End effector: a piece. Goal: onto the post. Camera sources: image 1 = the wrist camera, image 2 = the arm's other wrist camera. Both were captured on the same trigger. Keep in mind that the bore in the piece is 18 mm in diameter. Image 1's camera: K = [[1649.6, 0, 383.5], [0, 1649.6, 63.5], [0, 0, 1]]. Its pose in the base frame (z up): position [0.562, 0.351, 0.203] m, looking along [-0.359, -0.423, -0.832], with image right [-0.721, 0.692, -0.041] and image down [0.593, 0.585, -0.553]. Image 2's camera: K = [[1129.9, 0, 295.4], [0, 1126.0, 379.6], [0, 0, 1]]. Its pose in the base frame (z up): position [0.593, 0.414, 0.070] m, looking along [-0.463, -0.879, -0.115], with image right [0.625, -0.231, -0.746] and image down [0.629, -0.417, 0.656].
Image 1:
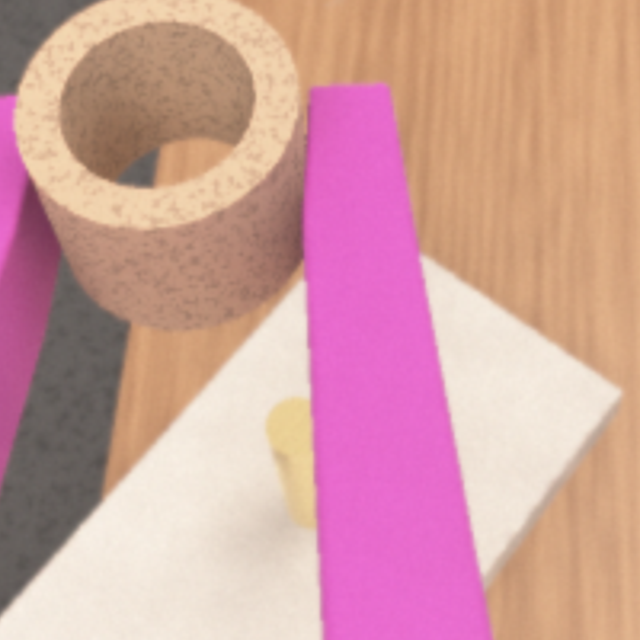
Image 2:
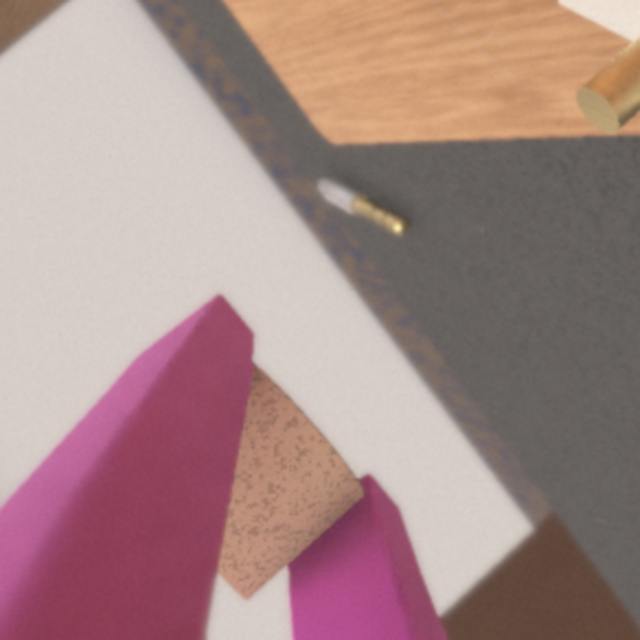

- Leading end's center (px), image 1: [189, 215]
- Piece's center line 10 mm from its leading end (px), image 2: [247, 472]
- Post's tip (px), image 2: [597, 110]
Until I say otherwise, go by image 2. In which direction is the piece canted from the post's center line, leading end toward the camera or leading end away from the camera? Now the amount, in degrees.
0 degrees
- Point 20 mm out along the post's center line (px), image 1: [282, 366]
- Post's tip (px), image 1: [295, 426]
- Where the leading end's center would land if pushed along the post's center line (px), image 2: [623, 140]
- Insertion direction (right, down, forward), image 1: [0.04, 0.55, 0.83]
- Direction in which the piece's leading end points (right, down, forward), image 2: [0.75, -0.66, 0.12]
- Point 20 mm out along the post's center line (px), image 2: [496, 199]
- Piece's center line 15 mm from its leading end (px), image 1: [167, 139]
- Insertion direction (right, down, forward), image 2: [0.75, -0.66, 0.12]
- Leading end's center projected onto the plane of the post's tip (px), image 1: [254, 437]
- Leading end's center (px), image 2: [302, 424]
